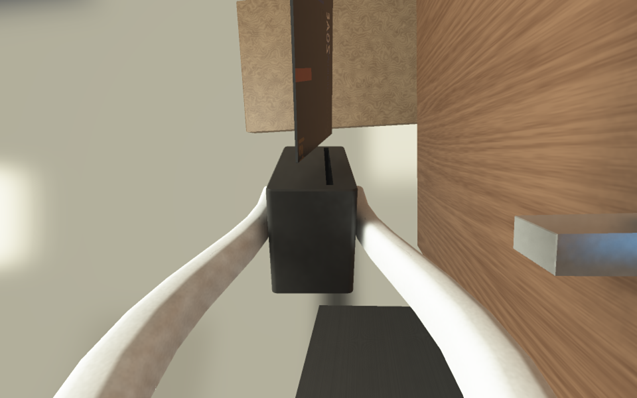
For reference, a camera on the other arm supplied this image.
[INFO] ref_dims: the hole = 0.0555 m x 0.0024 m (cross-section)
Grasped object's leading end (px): (317, 146)
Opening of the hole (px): (327, 162)
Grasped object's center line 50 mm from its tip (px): (315, 7)
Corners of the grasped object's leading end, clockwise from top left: (296, 162), (329, 134), (331, 134), (299, 162)
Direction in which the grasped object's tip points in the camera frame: [0.01, 0.93, 0.37]
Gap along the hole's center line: 5.7 mm
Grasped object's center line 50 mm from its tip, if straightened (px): (316, 7)

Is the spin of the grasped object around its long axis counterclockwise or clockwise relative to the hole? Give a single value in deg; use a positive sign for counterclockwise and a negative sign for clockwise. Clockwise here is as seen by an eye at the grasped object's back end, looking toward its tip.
-14

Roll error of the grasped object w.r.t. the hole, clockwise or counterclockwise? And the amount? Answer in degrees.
Clockwise, 14 deg

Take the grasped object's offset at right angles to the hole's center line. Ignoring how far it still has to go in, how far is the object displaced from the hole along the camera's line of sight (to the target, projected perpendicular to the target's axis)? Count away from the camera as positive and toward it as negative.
+4.6 mm

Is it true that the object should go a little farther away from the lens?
No
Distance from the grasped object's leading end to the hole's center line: 6.4 mm
